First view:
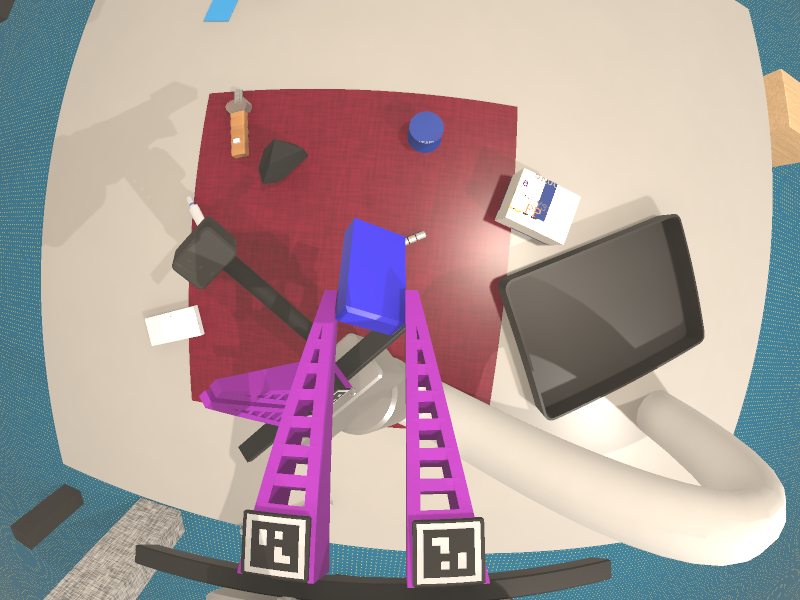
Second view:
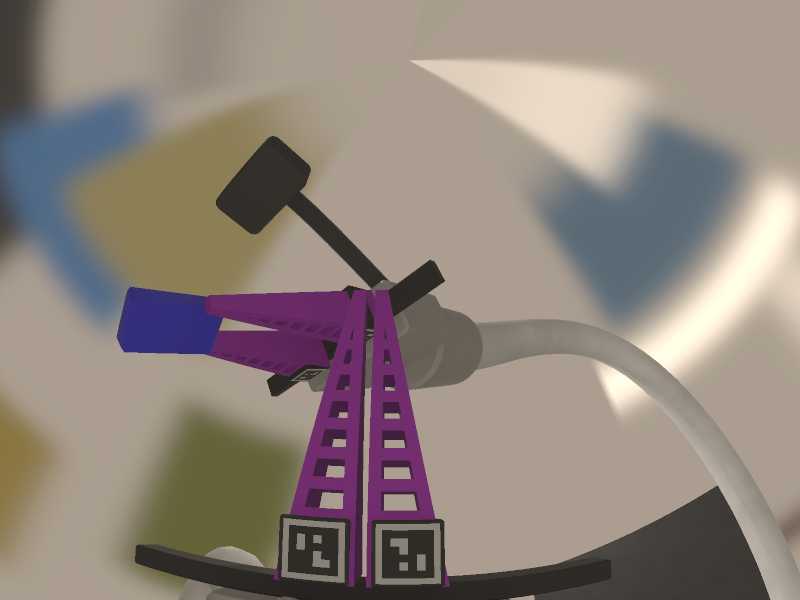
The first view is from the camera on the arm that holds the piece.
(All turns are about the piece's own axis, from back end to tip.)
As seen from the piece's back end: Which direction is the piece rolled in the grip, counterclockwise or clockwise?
Clockwise

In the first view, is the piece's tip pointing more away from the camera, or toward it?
Away

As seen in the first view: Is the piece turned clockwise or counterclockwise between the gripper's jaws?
Clockwise
